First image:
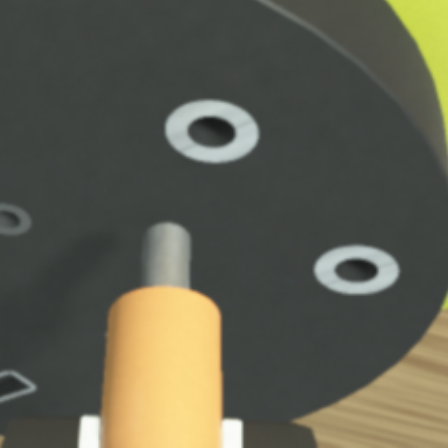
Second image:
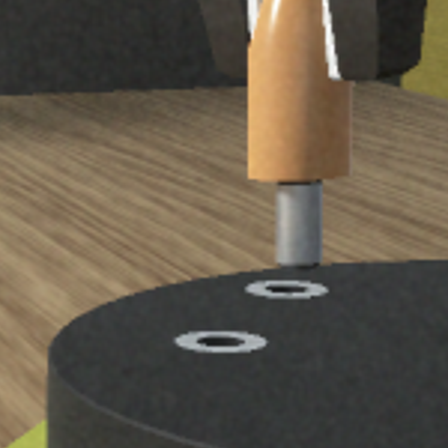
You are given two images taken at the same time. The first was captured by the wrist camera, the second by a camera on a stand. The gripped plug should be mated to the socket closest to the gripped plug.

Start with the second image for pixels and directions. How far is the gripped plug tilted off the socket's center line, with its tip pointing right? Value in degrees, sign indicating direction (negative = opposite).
2.4

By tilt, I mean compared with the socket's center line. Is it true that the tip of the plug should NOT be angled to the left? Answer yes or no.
no

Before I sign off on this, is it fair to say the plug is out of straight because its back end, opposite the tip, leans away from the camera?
Yes
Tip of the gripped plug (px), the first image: [166, 231]
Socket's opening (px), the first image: [211, 131]
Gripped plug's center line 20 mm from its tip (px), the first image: [162, 398]
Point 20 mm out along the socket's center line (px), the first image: [200, 280]
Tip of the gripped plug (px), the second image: [299, 268]
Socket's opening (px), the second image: [220, 341]
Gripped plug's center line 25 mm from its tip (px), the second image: [300, 54]
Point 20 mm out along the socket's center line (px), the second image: [226, 176]
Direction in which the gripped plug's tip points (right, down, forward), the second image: [0.04, 0.96, 0.28]
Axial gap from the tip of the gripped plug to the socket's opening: 9.0 mm
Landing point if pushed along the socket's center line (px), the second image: [295, 341]
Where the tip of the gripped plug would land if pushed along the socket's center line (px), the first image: [173, 170]

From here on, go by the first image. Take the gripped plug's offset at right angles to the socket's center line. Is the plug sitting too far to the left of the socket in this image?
Yes

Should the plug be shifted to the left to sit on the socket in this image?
No
